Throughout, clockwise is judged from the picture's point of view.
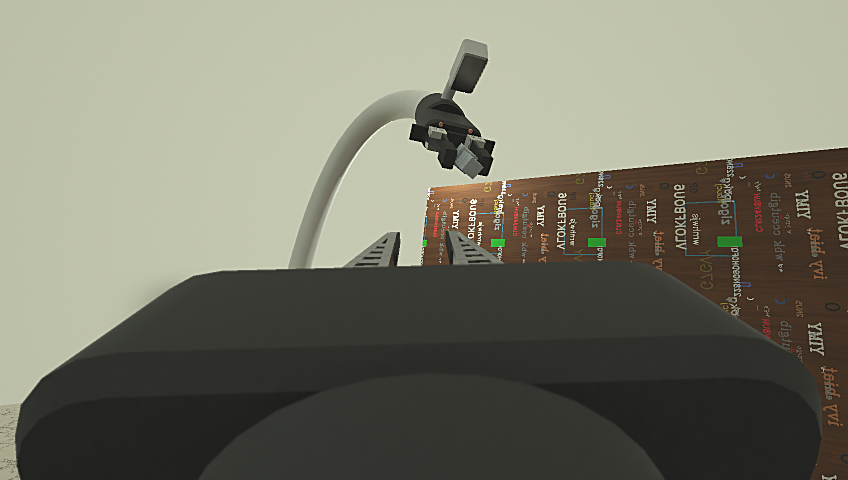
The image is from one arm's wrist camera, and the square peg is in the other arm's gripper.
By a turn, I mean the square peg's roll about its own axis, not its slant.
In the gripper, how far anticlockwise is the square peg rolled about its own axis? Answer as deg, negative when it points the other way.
-27

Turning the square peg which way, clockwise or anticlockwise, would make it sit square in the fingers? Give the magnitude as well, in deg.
27 deg anticlockwise
